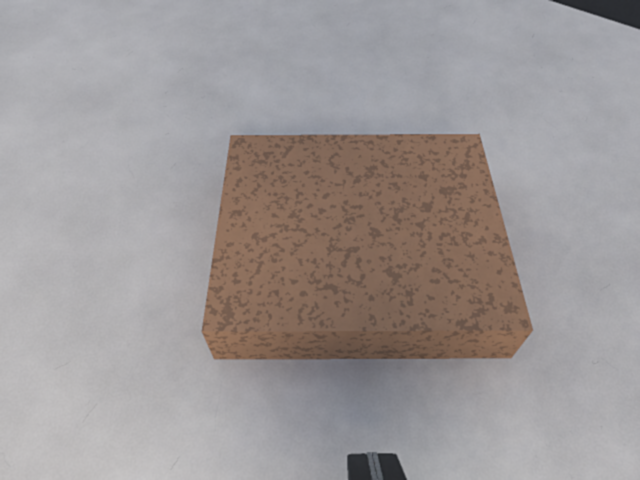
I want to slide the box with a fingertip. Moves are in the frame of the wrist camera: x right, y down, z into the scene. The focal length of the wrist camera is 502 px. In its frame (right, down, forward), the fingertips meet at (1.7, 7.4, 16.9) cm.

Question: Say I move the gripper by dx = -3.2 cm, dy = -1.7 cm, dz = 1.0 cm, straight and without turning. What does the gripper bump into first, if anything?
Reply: Nothing
